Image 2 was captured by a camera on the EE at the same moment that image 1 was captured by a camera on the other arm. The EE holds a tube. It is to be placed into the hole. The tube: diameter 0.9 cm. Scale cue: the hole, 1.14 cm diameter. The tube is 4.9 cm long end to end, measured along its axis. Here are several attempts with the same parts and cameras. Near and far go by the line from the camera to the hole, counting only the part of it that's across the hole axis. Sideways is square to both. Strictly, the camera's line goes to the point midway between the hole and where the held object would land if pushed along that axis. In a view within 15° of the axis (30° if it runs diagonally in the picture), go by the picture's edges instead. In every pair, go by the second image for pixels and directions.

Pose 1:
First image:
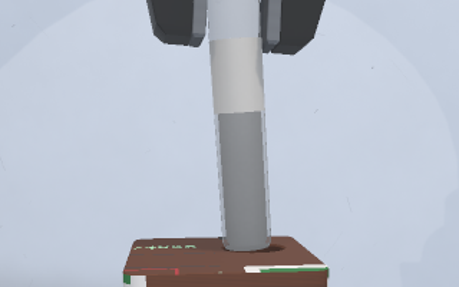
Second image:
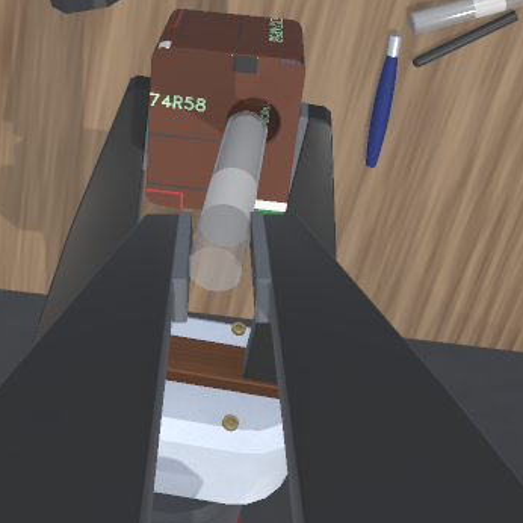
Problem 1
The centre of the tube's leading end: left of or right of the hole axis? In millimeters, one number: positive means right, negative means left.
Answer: -1.3

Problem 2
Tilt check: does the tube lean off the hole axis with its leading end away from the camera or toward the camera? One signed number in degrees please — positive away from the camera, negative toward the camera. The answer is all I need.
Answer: -3

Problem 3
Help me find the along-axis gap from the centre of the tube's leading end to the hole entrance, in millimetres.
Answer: 0.5 mm

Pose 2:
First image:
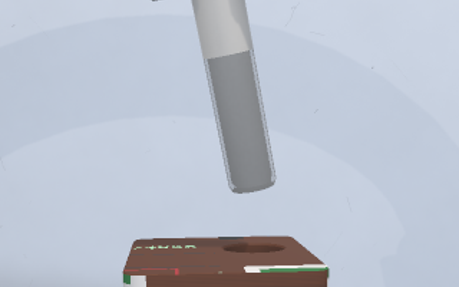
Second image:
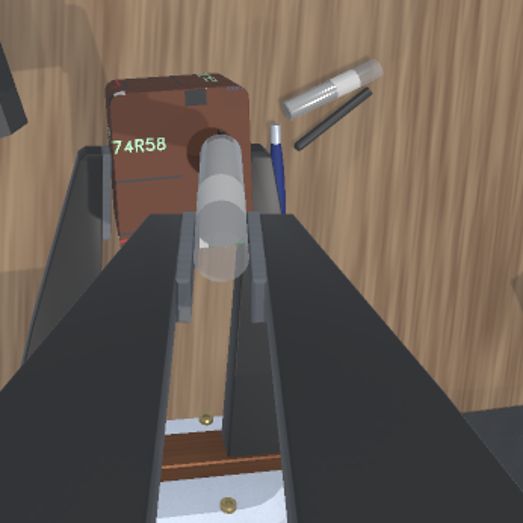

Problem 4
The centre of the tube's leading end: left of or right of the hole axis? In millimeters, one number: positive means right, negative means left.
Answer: +0.2

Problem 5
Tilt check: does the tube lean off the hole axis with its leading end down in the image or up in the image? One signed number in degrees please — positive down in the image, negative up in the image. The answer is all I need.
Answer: -8

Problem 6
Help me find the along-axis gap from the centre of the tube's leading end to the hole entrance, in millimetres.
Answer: 11.1 mm

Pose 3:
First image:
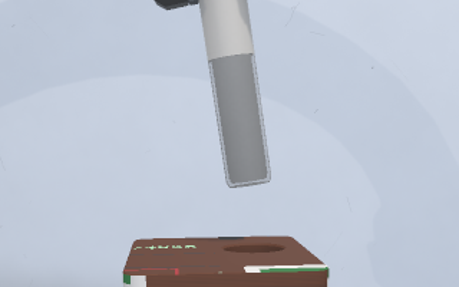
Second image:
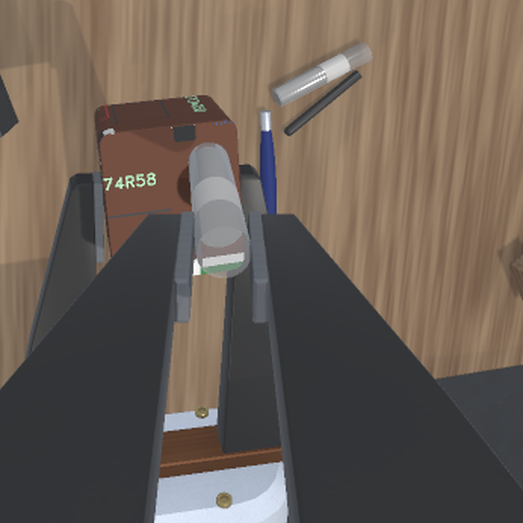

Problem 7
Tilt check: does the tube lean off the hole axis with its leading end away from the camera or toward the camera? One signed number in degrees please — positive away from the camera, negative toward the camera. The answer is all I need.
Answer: +4

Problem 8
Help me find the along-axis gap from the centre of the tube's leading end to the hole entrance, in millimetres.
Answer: 11.1 mm

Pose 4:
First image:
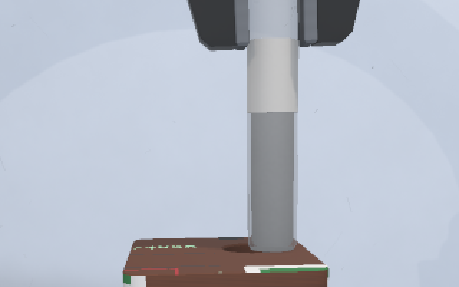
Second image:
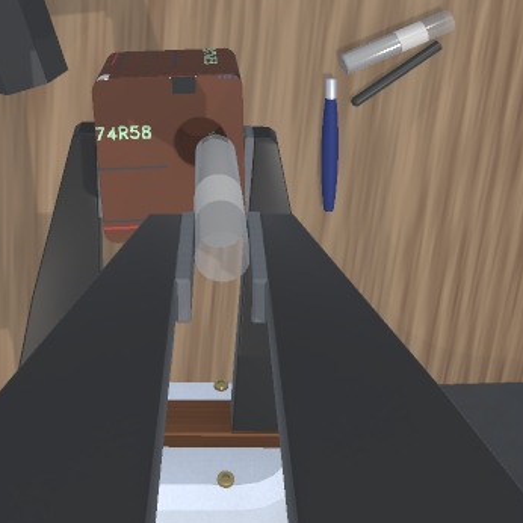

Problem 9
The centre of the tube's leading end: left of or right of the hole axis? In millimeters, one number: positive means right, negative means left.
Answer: +3.2

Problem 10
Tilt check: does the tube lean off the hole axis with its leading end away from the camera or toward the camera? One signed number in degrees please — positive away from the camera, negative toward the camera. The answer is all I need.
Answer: -1

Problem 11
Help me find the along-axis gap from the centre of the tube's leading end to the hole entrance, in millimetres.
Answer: 0.2 mm

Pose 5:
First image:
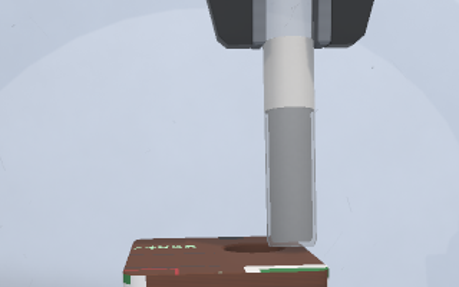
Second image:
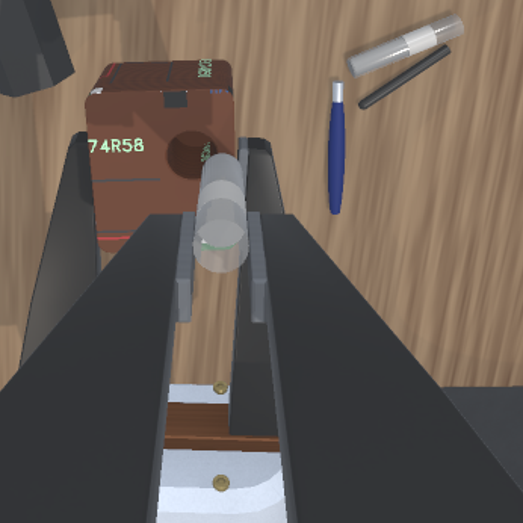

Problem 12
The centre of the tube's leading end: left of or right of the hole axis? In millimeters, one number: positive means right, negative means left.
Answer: +6.9

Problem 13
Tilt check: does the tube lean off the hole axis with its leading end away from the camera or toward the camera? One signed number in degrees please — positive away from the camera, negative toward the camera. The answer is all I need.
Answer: +8

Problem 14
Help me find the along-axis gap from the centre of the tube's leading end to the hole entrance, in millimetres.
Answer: 0.7 mm
